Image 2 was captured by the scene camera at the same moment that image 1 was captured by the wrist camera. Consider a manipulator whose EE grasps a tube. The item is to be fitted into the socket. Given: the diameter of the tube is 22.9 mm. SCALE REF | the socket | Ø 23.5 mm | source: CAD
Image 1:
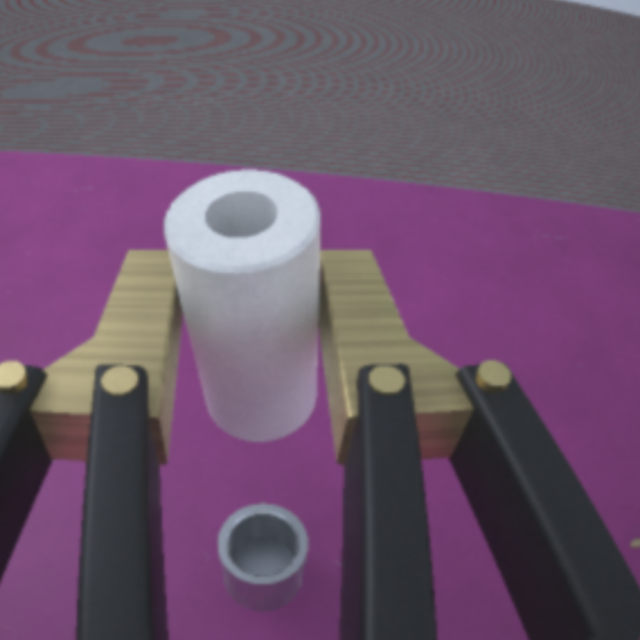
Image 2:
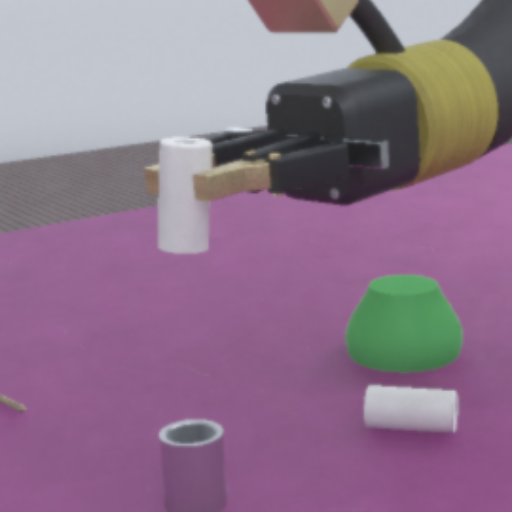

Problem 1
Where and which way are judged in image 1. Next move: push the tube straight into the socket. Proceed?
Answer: Not yet. Swing the tube's top 3° right and 4° to the far side, pivoting on its bottom. Move the tube 2 mm to the far side. Then push it straight in.
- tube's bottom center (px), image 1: [260, 392]
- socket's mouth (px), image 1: [262, 542]
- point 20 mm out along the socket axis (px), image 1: [262, 519]
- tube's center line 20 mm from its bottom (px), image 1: [254, 333]
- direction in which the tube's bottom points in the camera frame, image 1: [0.08, 0.73, 0.67]
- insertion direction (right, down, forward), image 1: [0.03, 0.78, 0.62]
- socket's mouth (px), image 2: [191, 432]
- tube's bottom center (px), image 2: [183, 246]
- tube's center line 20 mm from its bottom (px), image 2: [184, 203]
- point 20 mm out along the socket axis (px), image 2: [188, 393]
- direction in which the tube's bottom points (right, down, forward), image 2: [-0.05, 0.96, 0.28]
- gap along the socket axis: 91 mm
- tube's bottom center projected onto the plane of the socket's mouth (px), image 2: [195, 431]
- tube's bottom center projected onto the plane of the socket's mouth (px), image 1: [262, 549]
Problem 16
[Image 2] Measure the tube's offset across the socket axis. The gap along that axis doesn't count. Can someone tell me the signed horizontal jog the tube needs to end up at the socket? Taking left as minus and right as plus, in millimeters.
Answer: -2 mm
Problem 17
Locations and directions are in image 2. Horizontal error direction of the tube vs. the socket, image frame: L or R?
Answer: R
